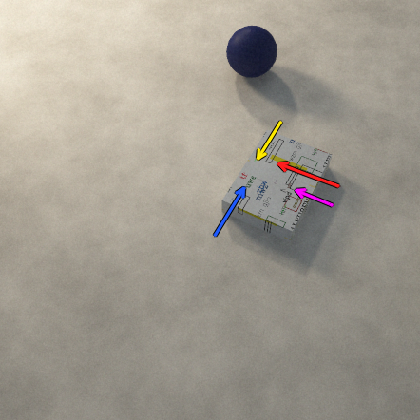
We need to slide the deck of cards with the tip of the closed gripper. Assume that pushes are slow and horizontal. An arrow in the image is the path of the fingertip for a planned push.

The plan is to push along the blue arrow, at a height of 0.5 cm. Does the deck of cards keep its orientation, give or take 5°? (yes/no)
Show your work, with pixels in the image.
The push goes from (215, 234) to (243, 188).
In the image, it goes mostly up.
The center of mass is at (277, 182).
The push's line passes left of the center of mass.
Pushing up, left of the center of mass, turns it clockwise.
Answer: no
